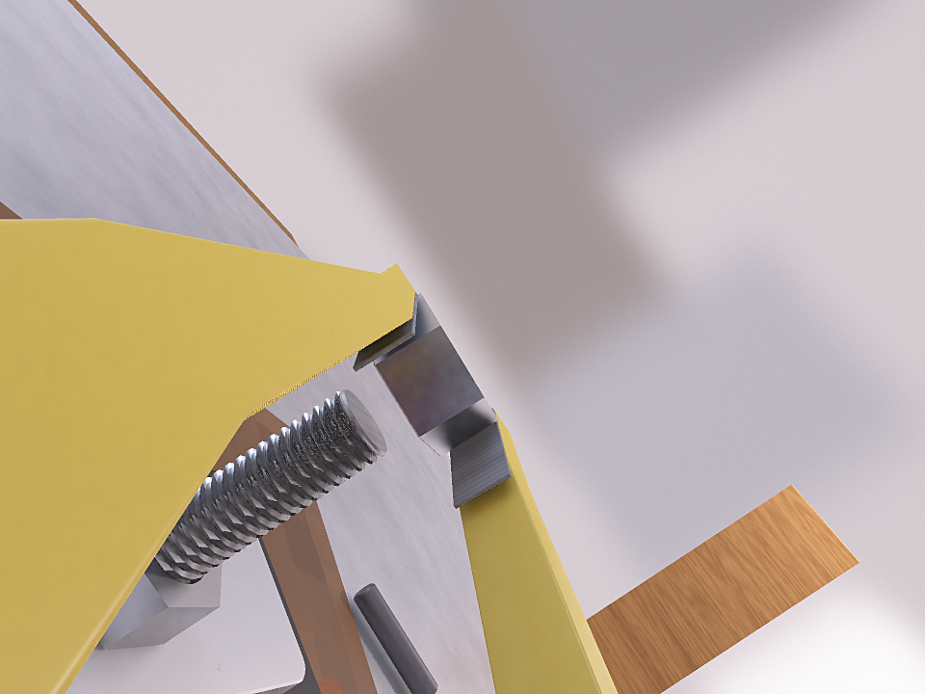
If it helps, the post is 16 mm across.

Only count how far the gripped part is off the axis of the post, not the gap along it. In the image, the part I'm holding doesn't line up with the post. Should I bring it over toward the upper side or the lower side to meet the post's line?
lower

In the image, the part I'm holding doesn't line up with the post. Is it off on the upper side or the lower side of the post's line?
upper

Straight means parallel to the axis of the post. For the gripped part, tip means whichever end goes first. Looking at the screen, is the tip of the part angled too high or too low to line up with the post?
Too high

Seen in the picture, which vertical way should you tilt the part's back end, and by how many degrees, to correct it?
Up, 2.1°

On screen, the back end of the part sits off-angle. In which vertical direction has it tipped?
Down
